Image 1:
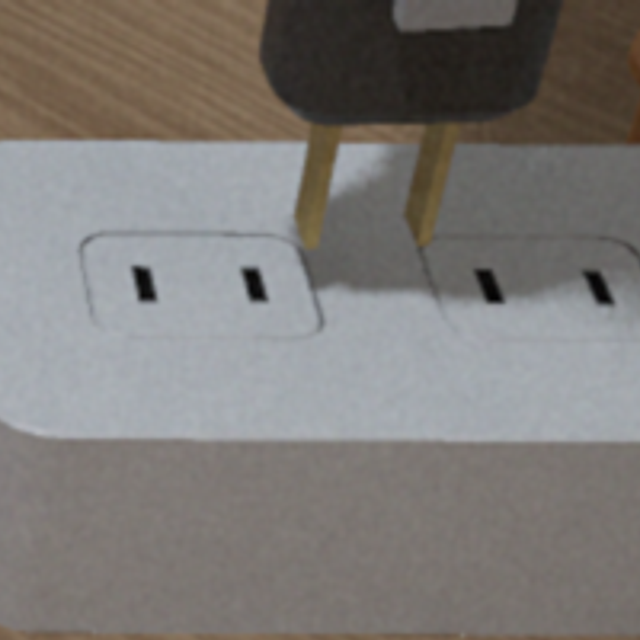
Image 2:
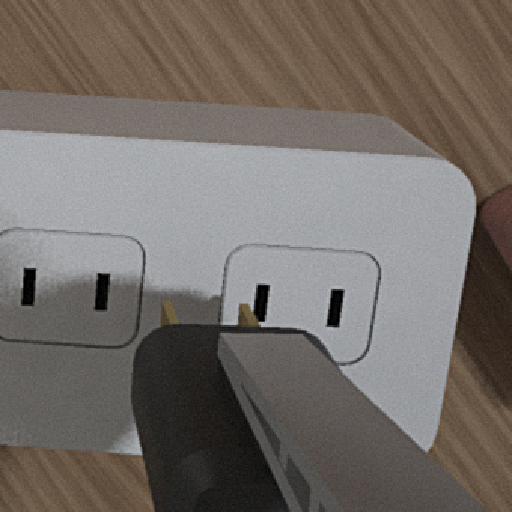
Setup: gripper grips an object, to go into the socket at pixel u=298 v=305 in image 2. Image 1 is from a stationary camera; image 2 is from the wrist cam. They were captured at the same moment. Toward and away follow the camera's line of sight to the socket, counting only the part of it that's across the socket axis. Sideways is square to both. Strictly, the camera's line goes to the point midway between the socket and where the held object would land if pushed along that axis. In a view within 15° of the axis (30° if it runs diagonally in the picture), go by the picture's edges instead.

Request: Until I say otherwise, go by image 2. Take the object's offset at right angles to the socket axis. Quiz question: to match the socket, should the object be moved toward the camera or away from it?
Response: Away from it
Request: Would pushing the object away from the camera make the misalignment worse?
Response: No
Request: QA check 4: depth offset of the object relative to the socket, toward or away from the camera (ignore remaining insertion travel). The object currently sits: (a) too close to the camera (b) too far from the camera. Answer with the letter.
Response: a
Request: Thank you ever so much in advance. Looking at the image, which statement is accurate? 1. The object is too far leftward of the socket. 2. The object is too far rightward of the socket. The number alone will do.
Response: 1
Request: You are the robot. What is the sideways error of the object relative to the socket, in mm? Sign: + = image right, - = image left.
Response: -15.2 mm
